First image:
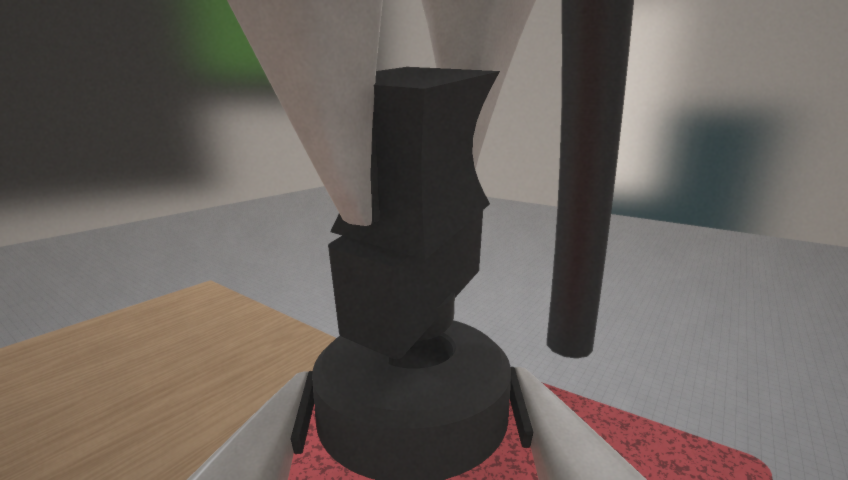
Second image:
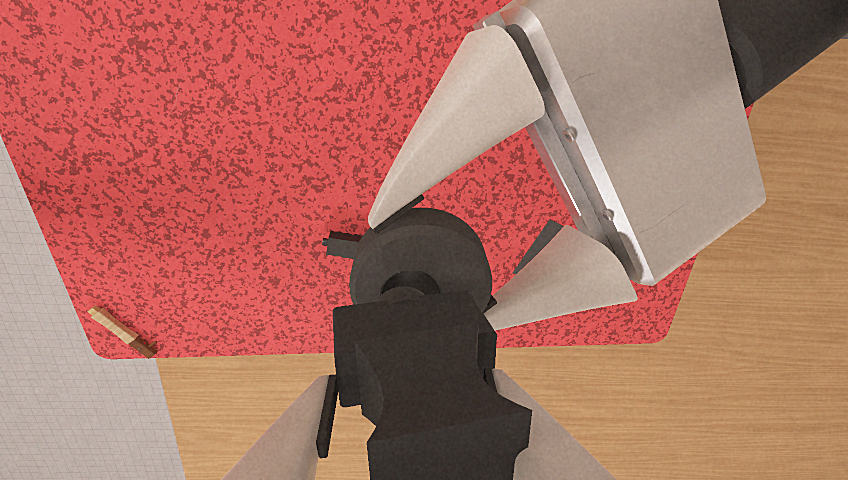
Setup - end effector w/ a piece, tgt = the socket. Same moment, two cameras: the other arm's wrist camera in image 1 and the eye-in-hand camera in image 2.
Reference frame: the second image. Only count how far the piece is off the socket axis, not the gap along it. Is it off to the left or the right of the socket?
left
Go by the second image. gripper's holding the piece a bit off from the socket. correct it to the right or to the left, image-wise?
to the right
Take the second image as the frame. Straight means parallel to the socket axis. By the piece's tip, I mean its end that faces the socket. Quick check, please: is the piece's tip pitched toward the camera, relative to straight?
No
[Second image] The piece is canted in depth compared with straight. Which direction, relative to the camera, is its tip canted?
Away from the camera
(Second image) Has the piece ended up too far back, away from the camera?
Yes
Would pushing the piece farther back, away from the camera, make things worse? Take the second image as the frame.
Yes
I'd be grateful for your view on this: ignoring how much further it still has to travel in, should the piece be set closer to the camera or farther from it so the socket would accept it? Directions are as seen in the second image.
closer
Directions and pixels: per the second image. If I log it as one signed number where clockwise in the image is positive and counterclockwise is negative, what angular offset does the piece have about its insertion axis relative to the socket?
32°
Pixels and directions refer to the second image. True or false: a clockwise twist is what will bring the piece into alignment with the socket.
False
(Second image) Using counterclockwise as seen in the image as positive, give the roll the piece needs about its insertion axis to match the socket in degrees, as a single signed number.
32
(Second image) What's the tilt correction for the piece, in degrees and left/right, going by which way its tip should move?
11° right
